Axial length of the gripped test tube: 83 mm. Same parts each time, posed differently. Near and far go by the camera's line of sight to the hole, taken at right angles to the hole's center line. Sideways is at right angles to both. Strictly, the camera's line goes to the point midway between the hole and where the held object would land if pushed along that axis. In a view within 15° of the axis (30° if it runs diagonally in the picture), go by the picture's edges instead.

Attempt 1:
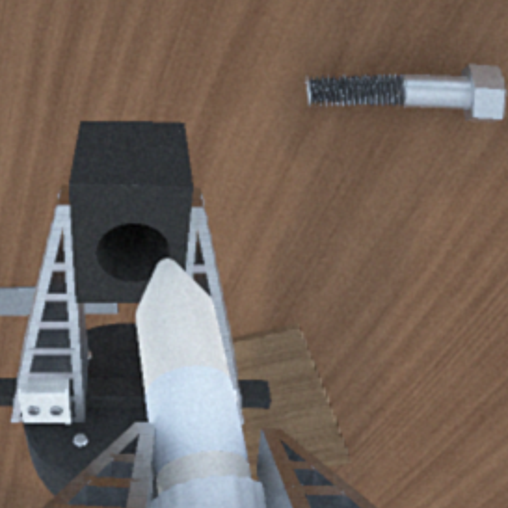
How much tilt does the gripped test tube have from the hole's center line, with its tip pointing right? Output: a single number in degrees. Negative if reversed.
-5
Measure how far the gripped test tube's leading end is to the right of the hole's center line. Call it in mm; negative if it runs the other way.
8.7
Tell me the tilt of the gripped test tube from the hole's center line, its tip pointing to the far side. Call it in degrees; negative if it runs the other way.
-5

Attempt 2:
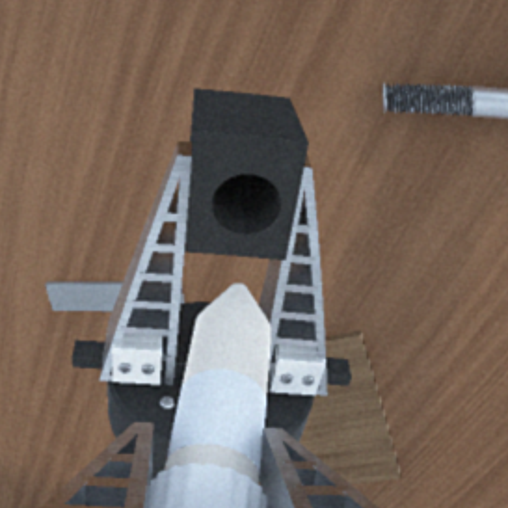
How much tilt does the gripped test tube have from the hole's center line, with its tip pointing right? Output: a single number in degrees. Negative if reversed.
8
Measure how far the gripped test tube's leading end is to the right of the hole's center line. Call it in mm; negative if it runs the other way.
-5.0

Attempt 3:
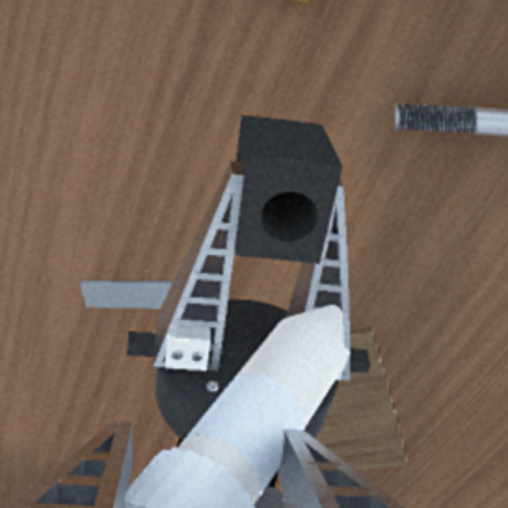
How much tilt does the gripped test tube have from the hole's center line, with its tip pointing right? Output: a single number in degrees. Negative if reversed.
29
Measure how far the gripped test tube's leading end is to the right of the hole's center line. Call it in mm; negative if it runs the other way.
5.8

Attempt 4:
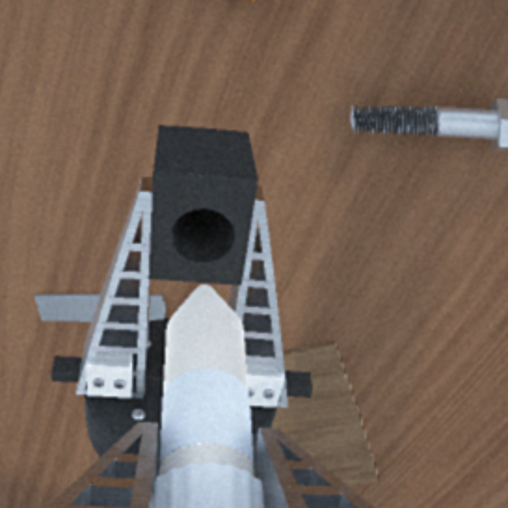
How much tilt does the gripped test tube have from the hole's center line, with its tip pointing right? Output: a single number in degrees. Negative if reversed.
0
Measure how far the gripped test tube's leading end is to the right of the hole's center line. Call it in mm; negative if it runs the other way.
0.0
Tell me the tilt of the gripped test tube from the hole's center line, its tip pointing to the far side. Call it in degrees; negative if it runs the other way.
0
